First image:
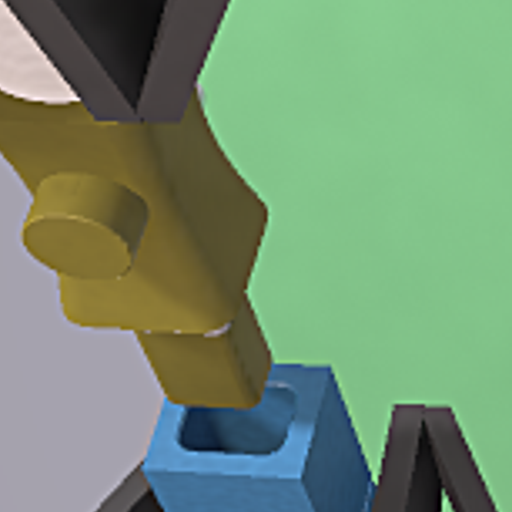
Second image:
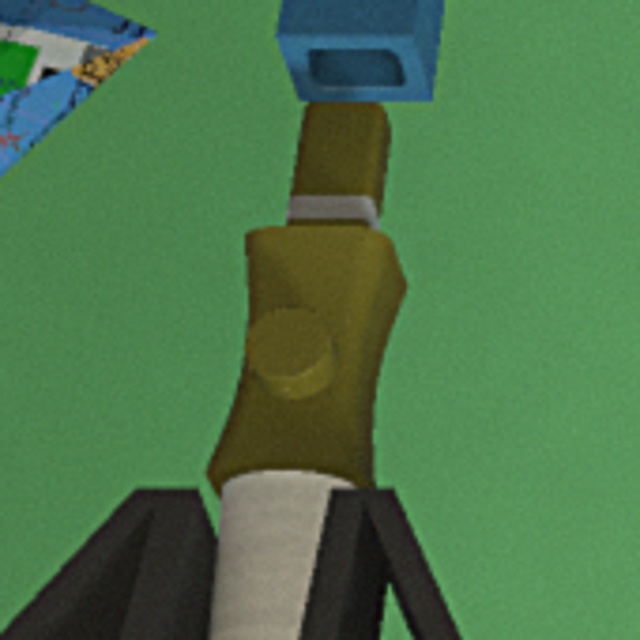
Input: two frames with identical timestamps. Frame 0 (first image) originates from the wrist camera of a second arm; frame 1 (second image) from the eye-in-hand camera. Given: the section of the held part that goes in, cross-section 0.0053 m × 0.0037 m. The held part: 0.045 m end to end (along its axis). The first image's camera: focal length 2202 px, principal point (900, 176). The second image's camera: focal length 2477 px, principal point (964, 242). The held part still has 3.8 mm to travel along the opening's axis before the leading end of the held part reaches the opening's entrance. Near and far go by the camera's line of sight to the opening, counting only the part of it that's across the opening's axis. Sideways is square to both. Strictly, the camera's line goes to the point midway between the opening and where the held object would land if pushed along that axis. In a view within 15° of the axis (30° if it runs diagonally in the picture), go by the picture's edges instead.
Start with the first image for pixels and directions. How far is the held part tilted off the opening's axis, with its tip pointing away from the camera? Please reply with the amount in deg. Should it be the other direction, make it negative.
0
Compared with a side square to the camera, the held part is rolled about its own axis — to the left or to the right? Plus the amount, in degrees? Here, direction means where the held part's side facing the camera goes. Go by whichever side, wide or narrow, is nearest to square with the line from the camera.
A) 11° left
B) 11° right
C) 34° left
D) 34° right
C
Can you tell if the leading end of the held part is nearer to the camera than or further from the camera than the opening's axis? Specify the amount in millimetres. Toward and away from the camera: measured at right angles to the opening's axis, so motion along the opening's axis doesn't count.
0 mm
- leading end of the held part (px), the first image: (221, 379)
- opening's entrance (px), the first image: (237, 416)
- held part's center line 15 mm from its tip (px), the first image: (146, 213)
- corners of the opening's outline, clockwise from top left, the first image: (196, 380), (300, 386), (280, 454), (174, 448)
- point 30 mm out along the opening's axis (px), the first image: (79, 64)
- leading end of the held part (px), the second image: (348, 116)
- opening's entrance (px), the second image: (355, 69)
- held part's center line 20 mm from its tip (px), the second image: (309, 386)
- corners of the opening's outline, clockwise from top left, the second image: (302, 49), (395, 49), (406, 89), (316, 89)
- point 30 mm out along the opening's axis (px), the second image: (294, 477)
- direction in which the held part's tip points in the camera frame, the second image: [-0.01, -0.85, 0.53]
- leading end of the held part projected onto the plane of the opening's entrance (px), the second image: (355, 70)
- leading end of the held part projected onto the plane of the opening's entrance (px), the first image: (237, 416)
